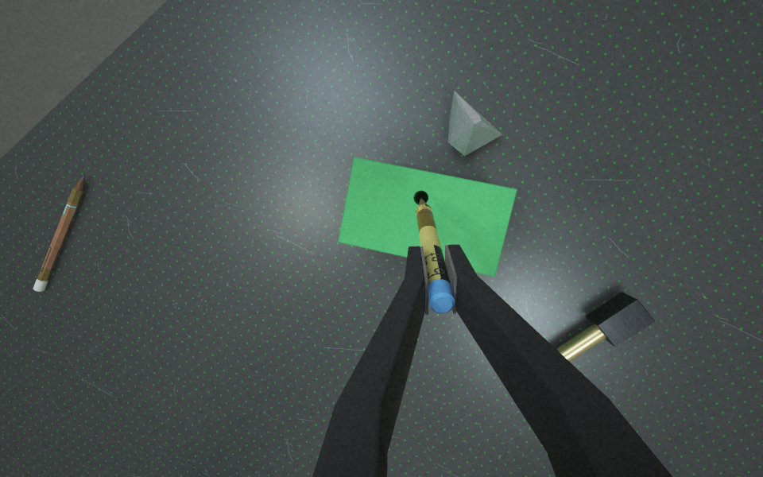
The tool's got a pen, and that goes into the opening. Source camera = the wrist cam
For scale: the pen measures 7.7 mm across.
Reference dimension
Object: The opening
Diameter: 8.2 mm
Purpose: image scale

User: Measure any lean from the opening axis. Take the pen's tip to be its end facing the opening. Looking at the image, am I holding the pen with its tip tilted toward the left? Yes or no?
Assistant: Yes

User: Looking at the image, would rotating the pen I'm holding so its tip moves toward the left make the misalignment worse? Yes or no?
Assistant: Yes

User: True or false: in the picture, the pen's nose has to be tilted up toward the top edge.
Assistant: False

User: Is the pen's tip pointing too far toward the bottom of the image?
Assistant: No

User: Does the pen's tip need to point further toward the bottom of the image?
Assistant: Yes
